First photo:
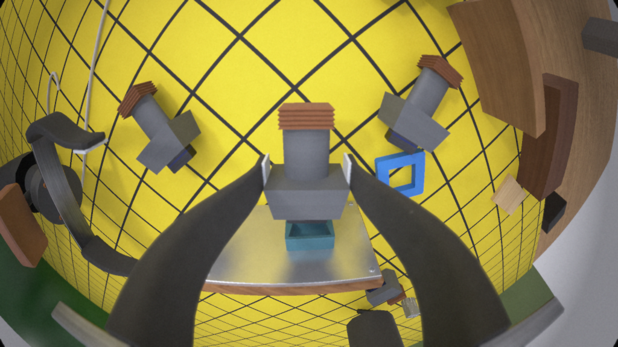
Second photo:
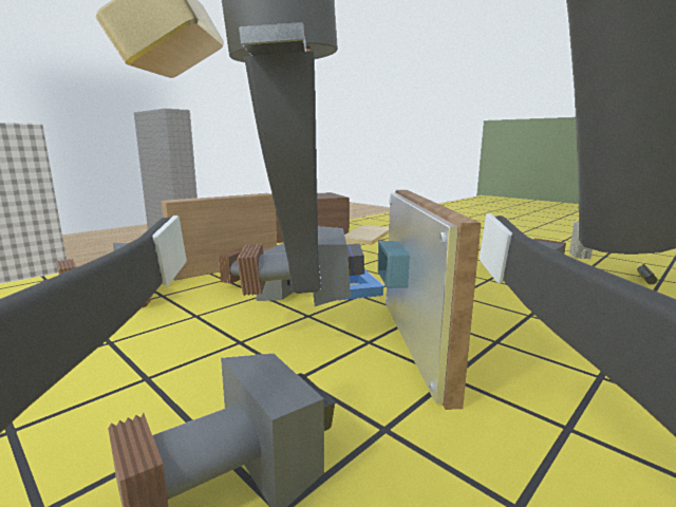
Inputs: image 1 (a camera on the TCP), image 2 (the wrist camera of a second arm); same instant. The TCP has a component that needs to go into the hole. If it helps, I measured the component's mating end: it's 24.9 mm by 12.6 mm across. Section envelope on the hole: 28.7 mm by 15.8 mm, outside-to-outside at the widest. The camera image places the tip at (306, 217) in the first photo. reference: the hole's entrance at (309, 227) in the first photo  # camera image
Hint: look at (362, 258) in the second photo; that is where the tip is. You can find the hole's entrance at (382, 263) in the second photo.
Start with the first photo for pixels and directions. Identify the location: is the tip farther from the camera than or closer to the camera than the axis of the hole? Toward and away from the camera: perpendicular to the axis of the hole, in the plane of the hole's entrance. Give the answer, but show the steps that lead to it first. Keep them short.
The first photo: tip at (306, 217), hole at (309, 227)
The second photo: tip at (362, 258), hole at (382, 263)
Let g be the gap along the axis, d the offset away from the first photo's camera, and s the offset to the right in the first photo
s ≈ -1.3 mm
In the first photo it looks 6.6 mm out along the axis: 0.72 g + 0.69 d = 6.6
In the second photo it looks -2.9 mm across the axis (down is positive): 0.95 d - 0.3 s = -2.9
Solving: g = 12.5 mm, d = -3.5 mm
Answer: closer
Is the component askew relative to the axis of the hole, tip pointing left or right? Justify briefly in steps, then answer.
Tip at (306, 217)
50 mm back along its center line: (306, 142)
If it were straight, that would be at (303, 145)
The difference has a component of 2.6 px right
At about 1.87 px/mm, that's 2.6 / 1.87 = 1.4 mm
Its back end leans asin(1.4 / 50) = 2° that way, so its tip points left
Answer: left
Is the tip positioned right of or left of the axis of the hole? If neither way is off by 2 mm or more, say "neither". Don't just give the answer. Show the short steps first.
Tip at (306, 217), hole at (309, 227)
Gap along the axis ≈ 12.4 mm
Pushed straight in, it lands at (307, 231)
Its miss has a component of 1.9 px left
Scale that way ≈ 1.46 px/mm
Offset = 1.9 / 1.46 = 1.3 mm
Answer: neither
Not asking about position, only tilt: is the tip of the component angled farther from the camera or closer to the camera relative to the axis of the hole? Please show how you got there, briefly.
Tip at (306, 217)
50 mm back along its center line: (306, 142)
If it were straight, that would be at (303, 145)
The difference has a component of 2.9 px farther from the camera
At about 0.68 px/mm, that's 2.9 / 0.68 = 4.3 mm
Its back end leans asin(4.3 / 50) = 5° that way, so its tip points closer to the camera
Answer: closer
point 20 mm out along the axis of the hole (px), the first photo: (308, 205)
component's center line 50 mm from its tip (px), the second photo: (278, 266)
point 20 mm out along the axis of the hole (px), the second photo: (349, 264)
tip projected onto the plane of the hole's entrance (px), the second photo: (383, 258)
